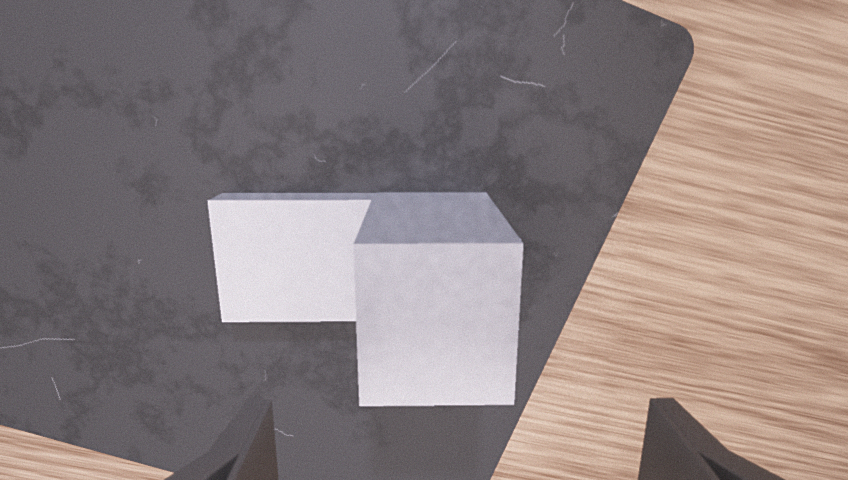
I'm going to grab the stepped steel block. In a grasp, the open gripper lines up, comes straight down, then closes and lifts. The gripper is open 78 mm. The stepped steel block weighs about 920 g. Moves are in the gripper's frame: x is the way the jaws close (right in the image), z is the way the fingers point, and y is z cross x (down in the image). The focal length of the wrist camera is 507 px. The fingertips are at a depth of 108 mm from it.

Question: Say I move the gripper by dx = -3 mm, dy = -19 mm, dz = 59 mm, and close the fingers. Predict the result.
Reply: It's held firmly, and lifts cleanly.
